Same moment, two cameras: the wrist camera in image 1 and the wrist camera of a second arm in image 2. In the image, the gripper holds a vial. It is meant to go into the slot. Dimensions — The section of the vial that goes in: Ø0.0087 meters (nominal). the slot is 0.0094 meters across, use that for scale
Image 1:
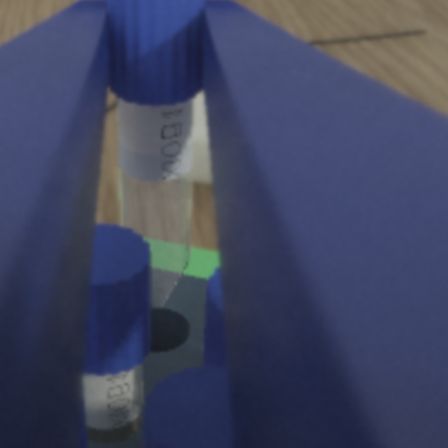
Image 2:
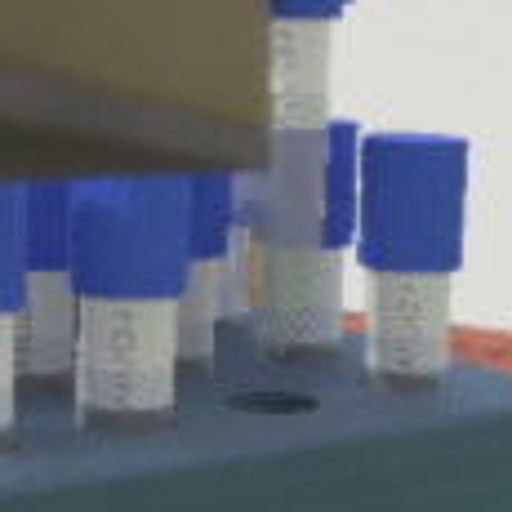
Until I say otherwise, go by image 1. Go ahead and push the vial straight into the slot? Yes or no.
Yes. It's lined up and straight, so slide it straight in.
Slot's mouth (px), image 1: [155, 329]
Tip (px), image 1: [155, 303]
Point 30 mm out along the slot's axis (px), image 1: [156, 141]
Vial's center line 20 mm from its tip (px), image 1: [155, 178]
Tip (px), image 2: [273, 353]
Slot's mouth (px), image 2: [272, 402]
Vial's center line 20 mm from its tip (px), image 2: [281, 148]
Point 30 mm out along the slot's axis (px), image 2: [282, 94]
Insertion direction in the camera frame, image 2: [-0.05, 0.97, 0.23]
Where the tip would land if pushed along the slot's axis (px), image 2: [272, 402]
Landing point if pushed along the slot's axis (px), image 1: [155, 329]
